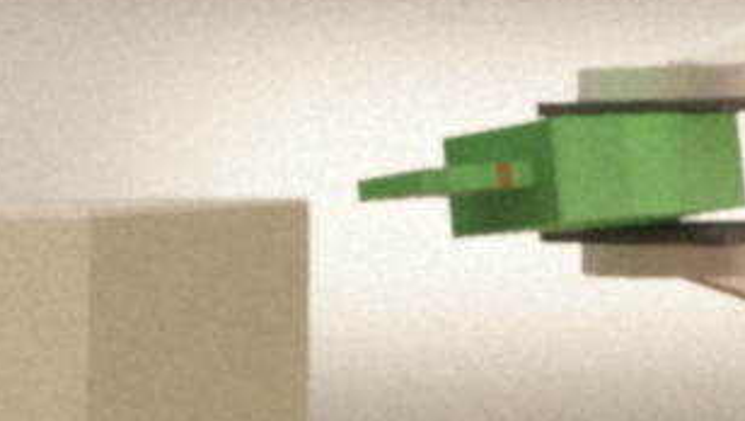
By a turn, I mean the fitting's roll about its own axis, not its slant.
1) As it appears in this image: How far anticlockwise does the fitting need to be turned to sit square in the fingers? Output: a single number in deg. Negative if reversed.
-7
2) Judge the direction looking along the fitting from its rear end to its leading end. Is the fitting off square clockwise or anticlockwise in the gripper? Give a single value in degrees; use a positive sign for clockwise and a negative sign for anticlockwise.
7
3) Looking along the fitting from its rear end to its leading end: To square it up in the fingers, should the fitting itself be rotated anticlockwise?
yes
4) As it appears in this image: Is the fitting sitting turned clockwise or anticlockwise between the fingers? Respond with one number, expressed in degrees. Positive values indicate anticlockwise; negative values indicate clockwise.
7
